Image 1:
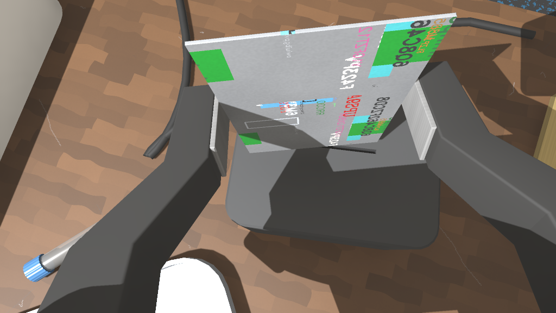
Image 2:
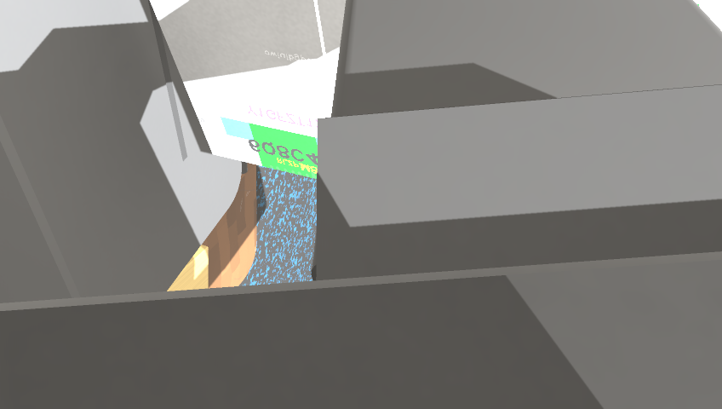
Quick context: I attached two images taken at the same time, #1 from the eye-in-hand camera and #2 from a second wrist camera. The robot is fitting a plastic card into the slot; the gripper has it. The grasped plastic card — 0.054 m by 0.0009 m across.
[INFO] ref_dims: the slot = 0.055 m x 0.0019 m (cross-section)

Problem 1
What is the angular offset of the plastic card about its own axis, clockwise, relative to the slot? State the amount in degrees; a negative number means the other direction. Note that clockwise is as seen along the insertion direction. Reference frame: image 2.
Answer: -12
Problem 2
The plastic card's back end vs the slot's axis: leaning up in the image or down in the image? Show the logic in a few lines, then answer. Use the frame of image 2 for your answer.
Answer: Tip at [174, 58]
30 mm back along its center line: [321, 87]
If it were straight, that would be at [322, 92]
The difference has a component of 4.5 px up in the image
At about 5.76 px/mm, that's 4.5 / 5.76 = 0.8 mm
Its back end leans asin(0.8 / 30) = 2° that way, so its tip points down in the image
Final answer: Up
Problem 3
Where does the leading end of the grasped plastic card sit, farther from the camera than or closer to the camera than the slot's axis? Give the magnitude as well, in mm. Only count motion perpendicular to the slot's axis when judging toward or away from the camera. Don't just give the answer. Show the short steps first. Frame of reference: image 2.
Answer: Image 2: tip at [174, 58], slot at [161, 47]
Image 1: tip at [312, 146], slot at [312, 144]
Let g be the gap along the axis, d the offset away from image 2's camera, and s the offset downward in image 2
s ≈ 1.4 mm
In image 2 it looks 2.6 mm out along the axis: 0.84 g + 0.54 d = 2.6
In image 1 it looks -1.0 mm out along the axis: 0.29 g + 0.81 d - 0.51 s = -1.0
Solving: g = 4.3 mm, d = -1.9 mm
Final answer: Closer, 1.9 mm
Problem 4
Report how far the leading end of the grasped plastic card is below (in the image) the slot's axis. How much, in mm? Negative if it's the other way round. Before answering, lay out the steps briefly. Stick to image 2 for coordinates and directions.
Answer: Tip at [174, 58], slot at [161, 47]
Gap along the axis ≈ 4.2 mm
Pushed straight in, it lands at [155, 54]
Its miss has a component of 7.4 px down in the image
Scale that way ≈ 5.34 px/mm
Offset = 7.4 / 5.34 = 1.4 mm
Final answer: 1.4
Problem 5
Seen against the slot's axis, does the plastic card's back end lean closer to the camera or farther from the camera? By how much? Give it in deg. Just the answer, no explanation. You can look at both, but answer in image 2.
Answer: Closer, 2°
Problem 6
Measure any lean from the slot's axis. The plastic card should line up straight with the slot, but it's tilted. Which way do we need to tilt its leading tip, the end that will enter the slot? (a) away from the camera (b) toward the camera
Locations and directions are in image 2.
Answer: b
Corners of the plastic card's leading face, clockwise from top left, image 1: [252, 150], [373, 140], [373, 142], [253, 152]
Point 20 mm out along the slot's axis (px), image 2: [255, 69]
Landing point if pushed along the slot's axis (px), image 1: [312, 149]
